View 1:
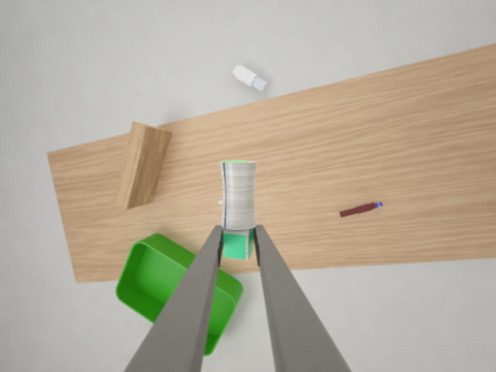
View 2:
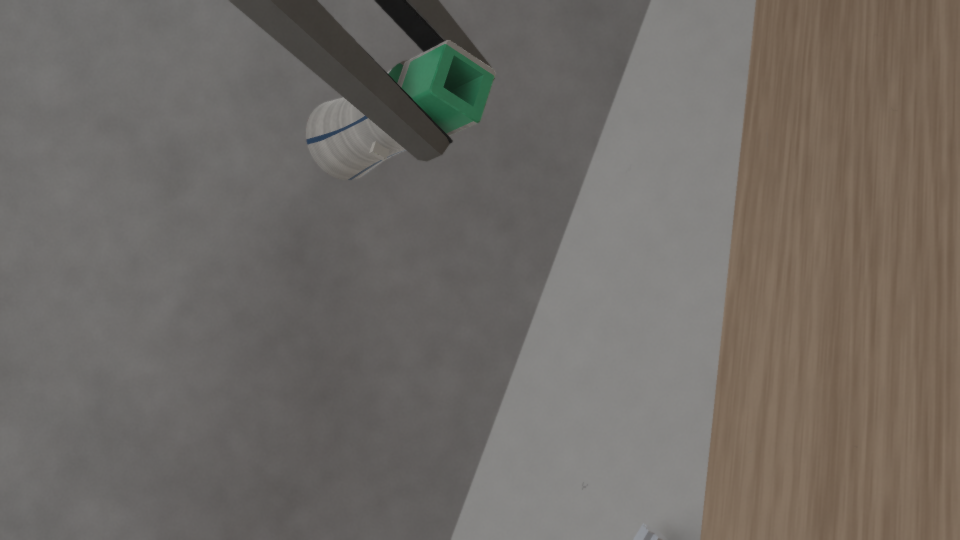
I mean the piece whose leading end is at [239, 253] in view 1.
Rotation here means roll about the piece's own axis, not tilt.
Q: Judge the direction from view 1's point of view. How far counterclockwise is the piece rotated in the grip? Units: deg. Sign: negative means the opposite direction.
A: -15

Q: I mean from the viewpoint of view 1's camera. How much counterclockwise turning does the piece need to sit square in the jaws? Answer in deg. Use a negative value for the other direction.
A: 15

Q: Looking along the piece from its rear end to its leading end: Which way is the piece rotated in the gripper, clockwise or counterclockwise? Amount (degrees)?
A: 15 degrees clockwise

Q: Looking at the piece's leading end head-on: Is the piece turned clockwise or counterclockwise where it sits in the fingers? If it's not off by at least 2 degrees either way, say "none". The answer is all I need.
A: Counterclockwise
